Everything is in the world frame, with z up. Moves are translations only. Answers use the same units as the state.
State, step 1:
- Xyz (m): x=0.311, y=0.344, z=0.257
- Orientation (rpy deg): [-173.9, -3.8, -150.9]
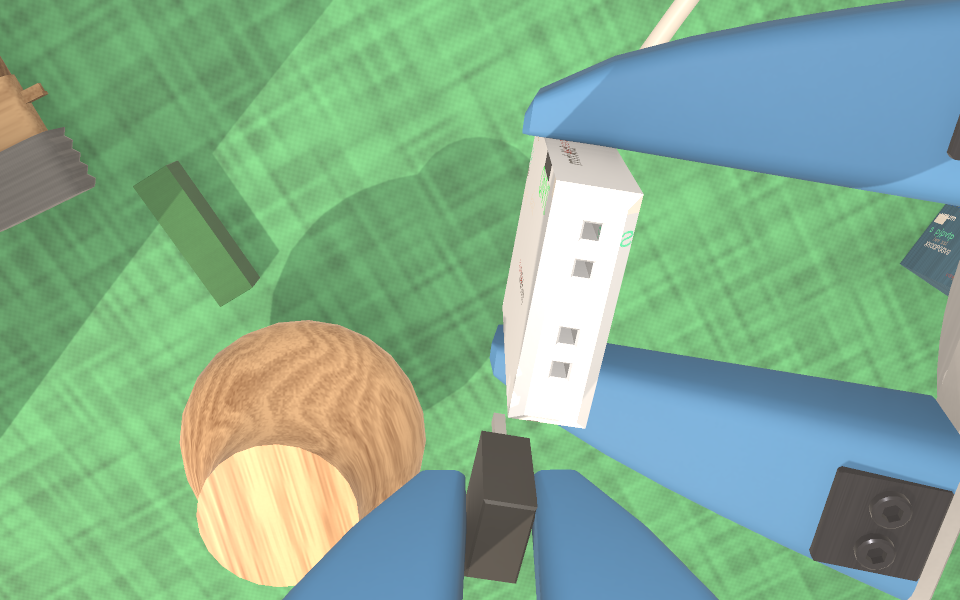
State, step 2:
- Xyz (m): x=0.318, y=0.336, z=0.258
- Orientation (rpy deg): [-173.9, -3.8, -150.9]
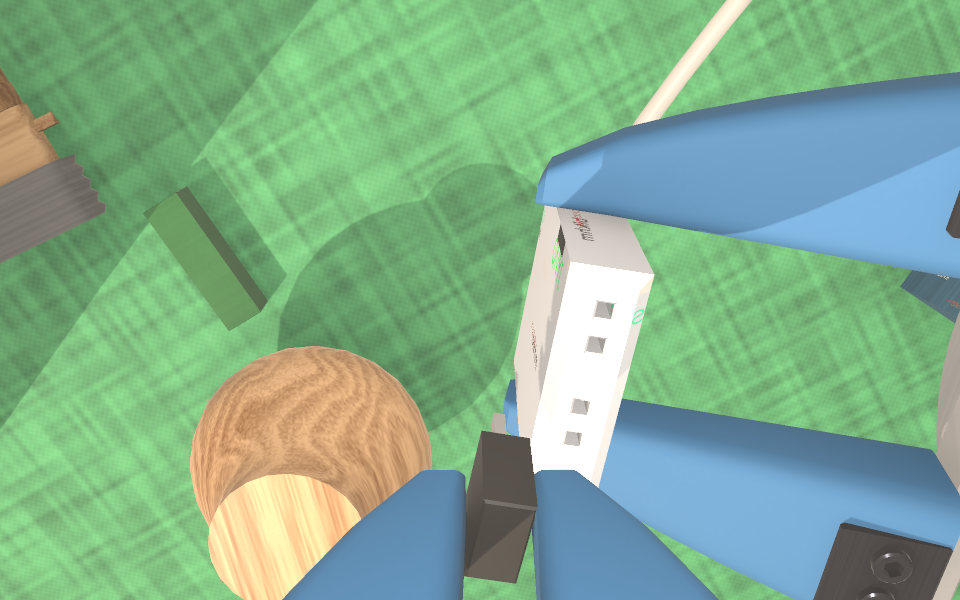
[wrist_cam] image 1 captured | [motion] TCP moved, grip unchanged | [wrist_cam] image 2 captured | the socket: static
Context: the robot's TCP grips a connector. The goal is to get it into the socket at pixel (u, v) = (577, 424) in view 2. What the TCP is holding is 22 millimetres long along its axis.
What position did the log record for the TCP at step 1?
x=0.311, y=0.344, z=0.257

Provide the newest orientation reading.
[-173.9, -3.8, -150.9]

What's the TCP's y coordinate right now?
0.336 m
